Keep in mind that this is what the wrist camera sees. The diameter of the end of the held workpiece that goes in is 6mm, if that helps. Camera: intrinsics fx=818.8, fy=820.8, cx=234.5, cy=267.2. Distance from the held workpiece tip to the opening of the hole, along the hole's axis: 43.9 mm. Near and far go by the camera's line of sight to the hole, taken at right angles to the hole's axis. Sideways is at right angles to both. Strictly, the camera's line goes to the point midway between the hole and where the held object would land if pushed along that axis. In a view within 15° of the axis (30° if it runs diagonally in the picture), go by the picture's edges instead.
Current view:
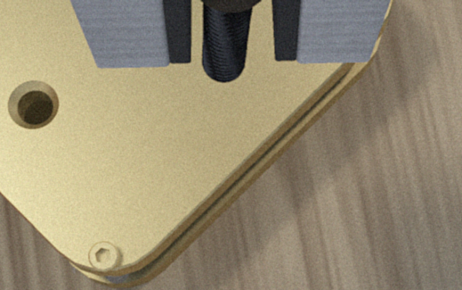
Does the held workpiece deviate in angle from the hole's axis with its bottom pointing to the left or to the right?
Left

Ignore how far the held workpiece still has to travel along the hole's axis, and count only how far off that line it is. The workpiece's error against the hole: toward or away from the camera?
Toward

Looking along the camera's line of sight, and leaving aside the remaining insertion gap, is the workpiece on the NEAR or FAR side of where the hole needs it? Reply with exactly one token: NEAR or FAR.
NEAR

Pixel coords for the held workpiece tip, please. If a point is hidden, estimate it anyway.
(223, 63)

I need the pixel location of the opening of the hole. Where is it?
(33, 104)

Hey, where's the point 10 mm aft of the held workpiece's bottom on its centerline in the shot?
(226, 27)

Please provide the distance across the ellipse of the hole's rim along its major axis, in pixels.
37 px

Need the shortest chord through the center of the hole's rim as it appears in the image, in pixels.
34 px

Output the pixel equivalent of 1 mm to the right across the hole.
5.3

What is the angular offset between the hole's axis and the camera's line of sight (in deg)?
25.2°

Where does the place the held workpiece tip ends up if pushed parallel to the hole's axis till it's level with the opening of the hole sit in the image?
(228, 160)

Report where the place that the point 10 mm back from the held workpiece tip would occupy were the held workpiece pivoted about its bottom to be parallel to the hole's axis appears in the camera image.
(221, 29)

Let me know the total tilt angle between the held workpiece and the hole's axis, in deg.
3.6°
